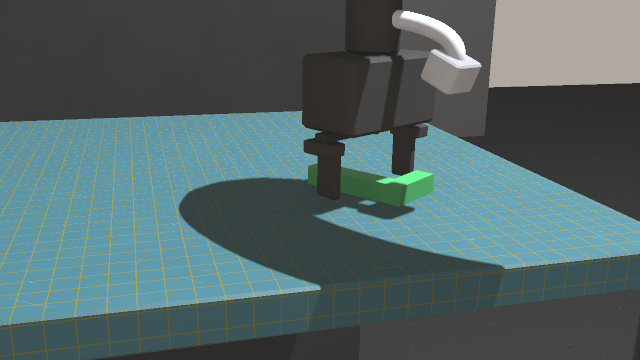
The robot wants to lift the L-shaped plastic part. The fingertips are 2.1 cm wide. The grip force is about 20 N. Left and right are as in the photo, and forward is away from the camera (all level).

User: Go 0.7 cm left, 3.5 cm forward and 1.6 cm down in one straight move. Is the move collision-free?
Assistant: No
